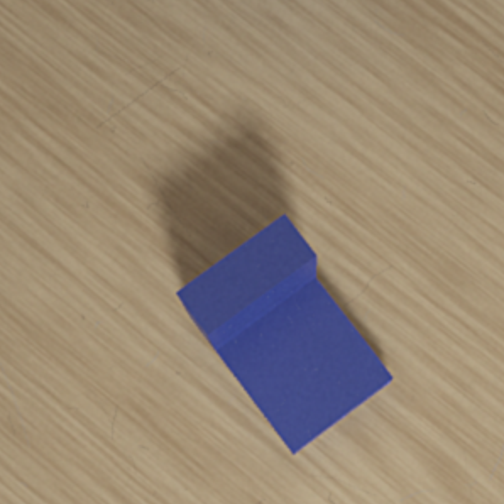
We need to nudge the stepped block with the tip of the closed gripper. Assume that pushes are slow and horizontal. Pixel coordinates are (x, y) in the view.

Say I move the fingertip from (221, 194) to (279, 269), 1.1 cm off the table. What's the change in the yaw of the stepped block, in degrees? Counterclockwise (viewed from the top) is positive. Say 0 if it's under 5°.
-7
